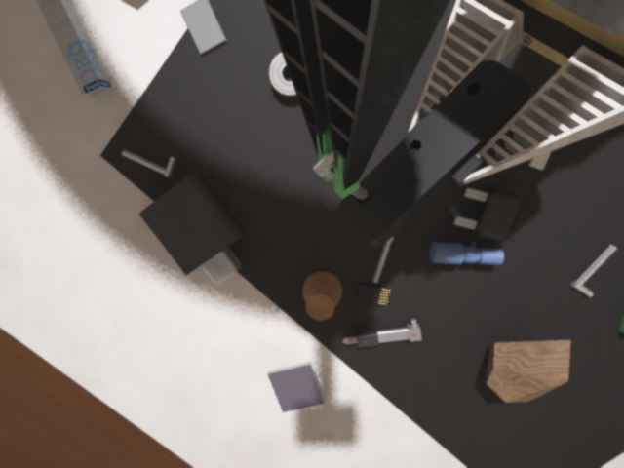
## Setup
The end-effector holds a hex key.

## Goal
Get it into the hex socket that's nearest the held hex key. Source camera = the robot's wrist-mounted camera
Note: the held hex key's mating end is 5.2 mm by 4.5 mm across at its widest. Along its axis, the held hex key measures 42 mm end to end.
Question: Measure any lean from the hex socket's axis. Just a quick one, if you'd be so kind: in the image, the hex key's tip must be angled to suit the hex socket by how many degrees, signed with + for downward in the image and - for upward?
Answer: -2°

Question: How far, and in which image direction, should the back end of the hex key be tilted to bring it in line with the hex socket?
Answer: 5° to the right

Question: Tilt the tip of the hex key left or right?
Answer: Left

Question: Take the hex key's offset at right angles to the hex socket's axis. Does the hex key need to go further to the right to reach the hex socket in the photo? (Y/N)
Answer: N

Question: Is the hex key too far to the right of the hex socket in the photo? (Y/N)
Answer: Y

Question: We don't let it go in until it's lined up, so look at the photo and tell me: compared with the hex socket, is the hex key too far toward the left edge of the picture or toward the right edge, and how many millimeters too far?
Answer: Toward the right edge, 1.2 mm
